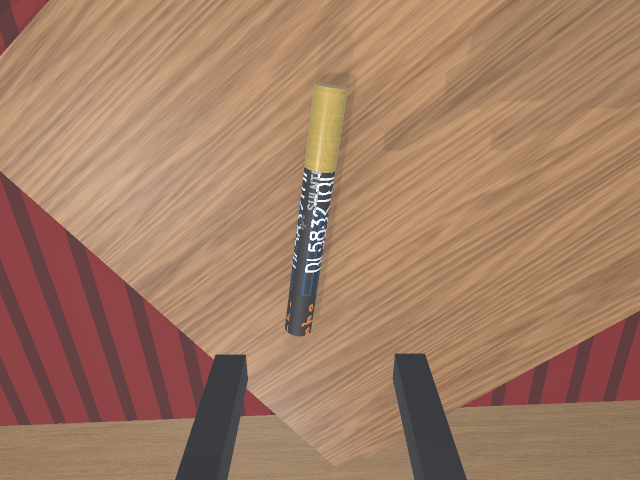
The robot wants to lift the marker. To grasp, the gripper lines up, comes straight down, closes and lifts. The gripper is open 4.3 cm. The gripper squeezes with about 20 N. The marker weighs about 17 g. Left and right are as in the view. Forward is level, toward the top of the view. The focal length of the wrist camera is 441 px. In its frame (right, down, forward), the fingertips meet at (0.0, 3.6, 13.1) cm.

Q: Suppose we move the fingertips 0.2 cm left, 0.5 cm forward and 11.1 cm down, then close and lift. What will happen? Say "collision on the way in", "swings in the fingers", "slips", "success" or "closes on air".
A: slips

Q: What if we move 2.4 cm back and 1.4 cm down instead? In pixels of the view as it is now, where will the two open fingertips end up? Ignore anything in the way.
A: (258, 390) and (381, 389)

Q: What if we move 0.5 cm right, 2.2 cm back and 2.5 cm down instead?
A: (276, 365) and (392, 365)

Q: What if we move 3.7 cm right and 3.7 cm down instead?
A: (360, 295) and (475, 295)

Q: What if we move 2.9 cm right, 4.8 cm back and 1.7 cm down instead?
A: (339, 434) and (453, 433)
